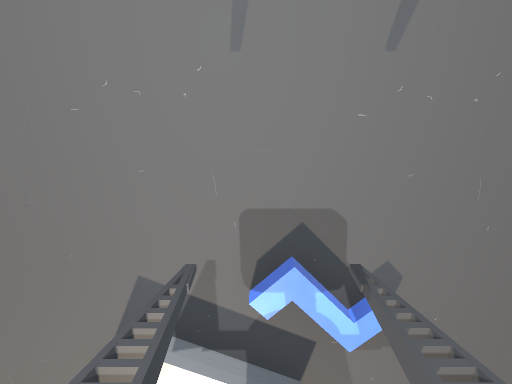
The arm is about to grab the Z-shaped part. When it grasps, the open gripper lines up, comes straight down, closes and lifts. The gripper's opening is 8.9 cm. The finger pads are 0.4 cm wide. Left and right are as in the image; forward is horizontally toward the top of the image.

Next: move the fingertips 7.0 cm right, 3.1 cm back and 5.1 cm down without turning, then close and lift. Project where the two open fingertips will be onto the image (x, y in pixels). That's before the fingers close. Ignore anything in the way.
[301, 265] and [413, 265]

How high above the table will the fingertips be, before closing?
1.0 cm

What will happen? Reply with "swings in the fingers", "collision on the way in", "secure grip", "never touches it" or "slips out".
collision on the way in

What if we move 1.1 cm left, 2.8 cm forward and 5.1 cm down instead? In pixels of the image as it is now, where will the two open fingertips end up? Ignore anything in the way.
[193, 194] and [316, 194]

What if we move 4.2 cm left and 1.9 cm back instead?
[129, 294] and [276, 294]
